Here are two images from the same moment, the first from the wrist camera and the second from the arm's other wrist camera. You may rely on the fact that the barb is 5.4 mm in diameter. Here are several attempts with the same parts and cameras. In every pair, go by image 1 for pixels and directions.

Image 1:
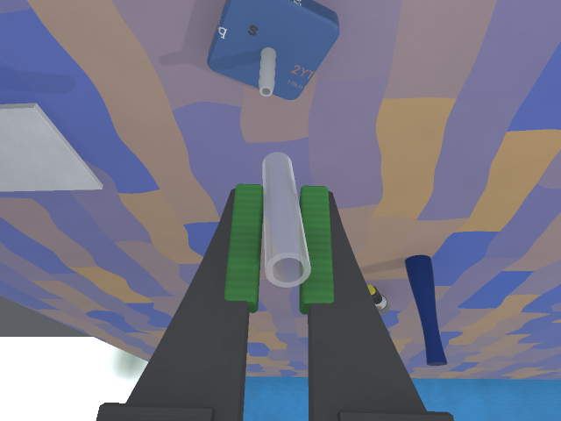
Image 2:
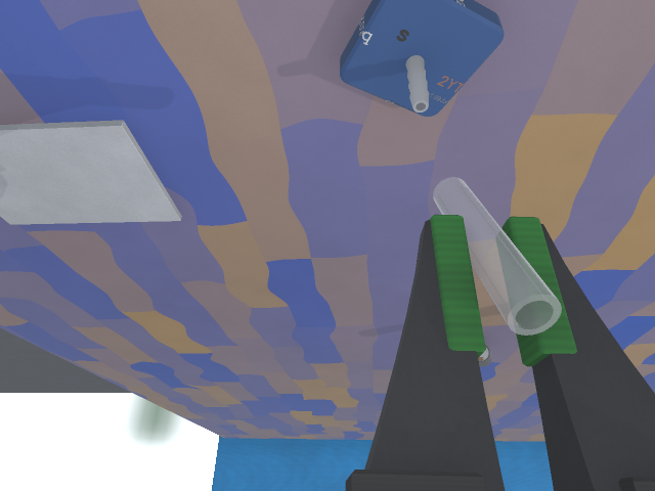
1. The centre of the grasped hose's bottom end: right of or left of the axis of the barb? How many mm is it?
4.4 mm right
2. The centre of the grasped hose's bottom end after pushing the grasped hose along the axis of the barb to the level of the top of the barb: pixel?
[279, 92]

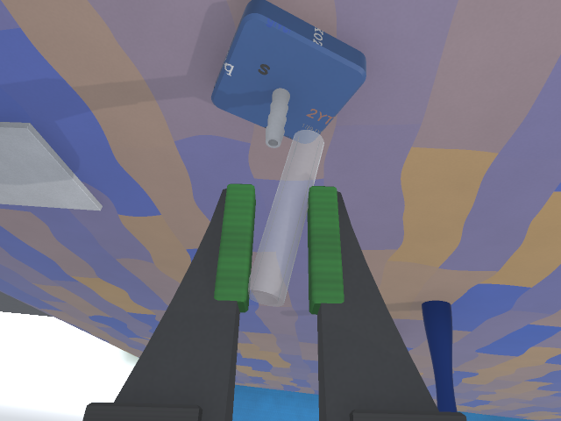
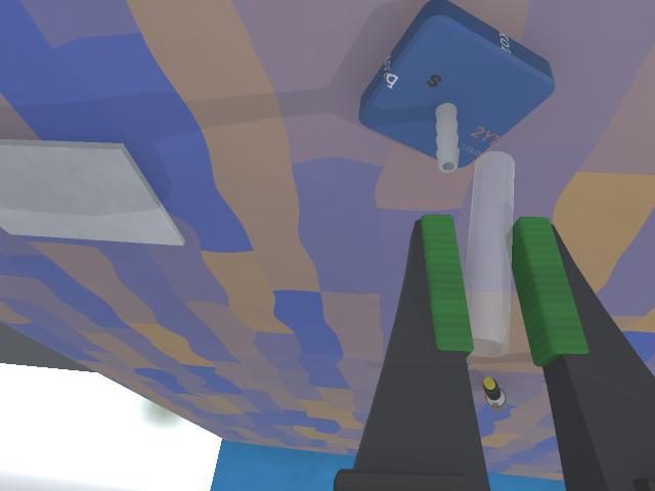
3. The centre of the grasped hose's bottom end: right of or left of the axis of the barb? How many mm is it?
9.5 mm right
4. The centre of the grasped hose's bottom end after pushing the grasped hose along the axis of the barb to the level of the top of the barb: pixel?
[309, 138]

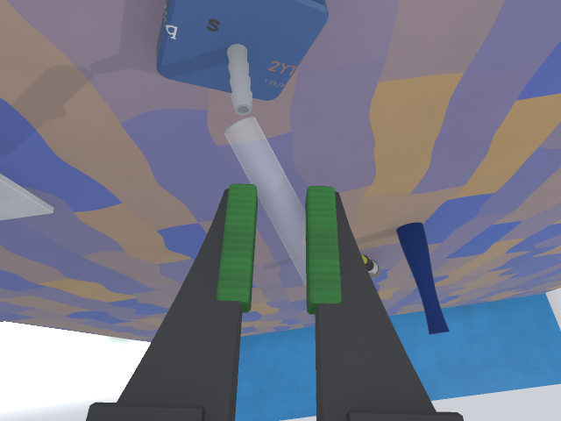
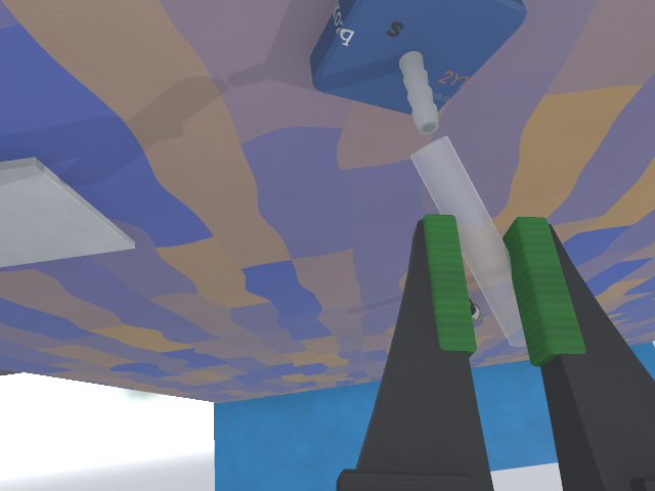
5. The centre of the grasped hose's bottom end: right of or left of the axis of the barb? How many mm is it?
1.3 mm left
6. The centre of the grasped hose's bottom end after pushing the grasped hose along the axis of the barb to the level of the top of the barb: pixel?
[237, 109]
